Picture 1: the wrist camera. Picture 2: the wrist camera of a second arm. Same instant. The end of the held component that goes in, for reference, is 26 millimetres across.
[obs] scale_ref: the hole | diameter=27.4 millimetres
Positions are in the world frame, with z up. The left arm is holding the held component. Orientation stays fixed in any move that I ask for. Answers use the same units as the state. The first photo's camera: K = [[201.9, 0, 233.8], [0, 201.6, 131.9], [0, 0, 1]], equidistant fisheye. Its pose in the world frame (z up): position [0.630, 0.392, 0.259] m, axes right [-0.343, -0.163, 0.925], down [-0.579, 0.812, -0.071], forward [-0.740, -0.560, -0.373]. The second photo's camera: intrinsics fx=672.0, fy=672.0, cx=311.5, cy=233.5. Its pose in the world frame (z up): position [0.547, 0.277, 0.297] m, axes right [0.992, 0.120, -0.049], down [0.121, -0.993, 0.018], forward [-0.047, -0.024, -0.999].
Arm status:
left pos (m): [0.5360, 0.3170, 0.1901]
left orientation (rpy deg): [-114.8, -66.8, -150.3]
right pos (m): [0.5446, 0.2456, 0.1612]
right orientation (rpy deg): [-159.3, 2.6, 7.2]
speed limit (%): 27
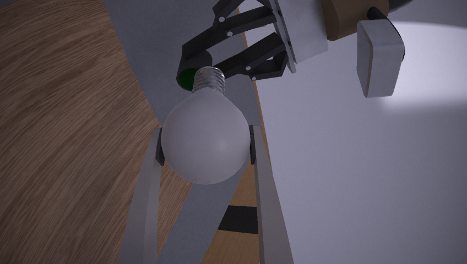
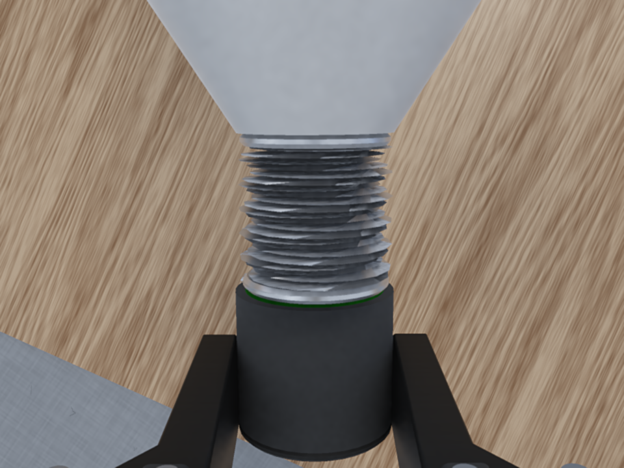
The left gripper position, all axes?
[0.5360, 0.3170, 0.1901]
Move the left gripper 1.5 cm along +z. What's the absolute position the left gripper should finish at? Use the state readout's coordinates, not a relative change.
[0.5360, 0.3170, 0.2051]
